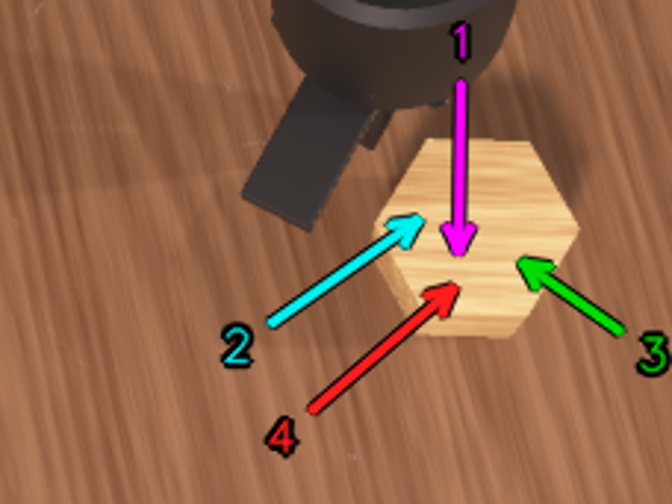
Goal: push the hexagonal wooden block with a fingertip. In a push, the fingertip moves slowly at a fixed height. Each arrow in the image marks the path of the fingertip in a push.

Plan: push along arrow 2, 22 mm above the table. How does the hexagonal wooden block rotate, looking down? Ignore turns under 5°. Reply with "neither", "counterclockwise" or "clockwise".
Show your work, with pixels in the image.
The push goes from [271, 322] to [417, 221].
In the image, it goes mostly right.
The center of mass is at [470, 242].
The push's line passes above the center of mass.
Pushing right, above the center of mass, turns it clockwise.
Answer: clockwise
